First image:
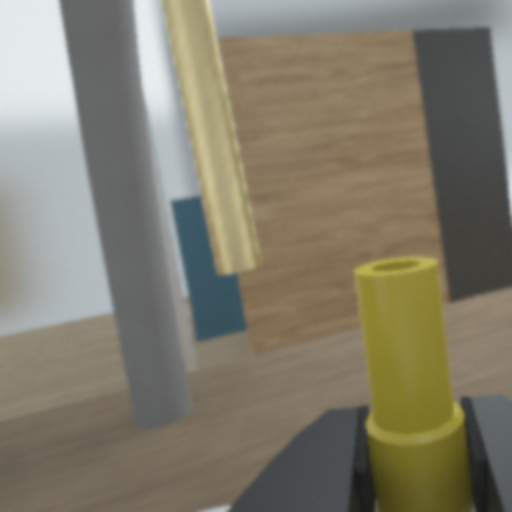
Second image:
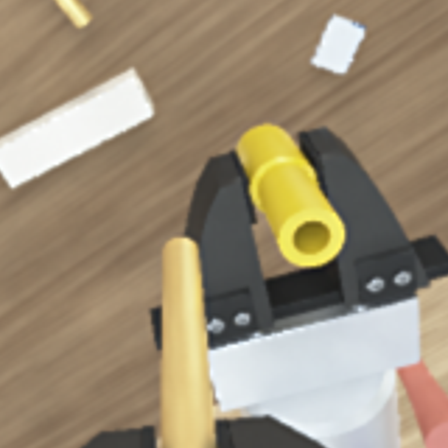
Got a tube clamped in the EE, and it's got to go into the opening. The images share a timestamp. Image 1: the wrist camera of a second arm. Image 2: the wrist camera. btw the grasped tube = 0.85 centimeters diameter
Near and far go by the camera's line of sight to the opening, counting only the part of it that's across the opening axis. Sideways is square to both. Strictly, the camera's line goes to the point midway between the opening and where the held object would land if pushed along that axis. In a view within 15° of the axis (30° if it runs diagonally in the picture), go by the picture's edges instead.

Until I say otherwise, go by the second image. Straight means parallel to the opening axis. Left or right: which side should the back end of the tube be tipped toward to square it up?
Right

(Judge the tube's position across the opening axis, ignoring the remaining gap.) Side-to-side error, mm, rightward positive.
-30 mm

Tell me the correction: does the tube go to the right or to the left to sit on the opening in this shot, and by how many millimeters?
To the right, 30 millimeters
